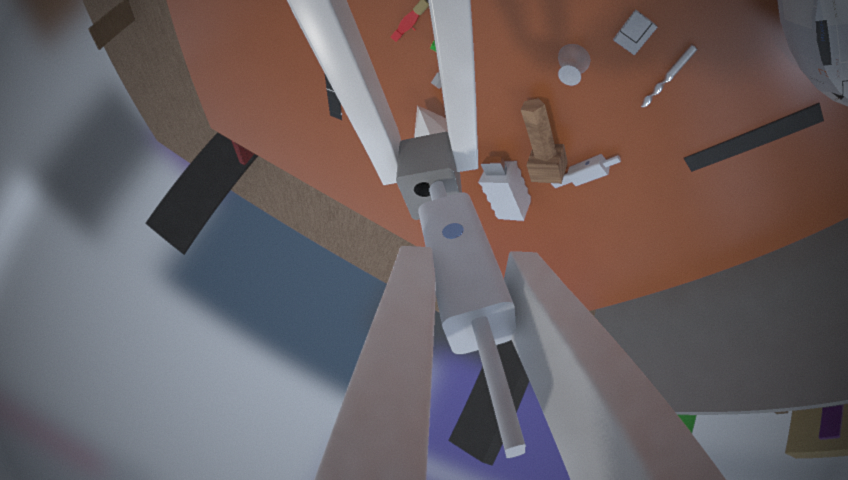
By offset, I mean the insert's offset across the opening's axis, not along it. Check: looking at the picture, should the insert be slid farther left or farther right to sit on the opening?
Farther left
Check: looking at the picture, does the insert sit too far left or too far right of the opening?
Too far right
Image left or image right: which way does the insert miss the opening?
Image right
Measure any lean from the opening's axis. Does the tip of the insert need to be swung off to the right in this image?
Yes.
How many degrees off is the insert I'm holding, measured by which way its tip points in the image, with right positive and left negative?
-9°
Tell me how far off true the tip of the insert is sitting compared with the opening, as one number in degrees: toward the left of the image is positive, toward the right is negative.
9°
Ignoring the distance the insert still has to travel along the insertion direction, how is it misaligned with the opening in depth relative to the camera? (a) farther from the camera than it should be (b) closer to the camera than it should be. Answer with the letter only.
b
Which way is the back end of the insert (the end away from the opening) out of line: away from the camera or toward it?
Toward it
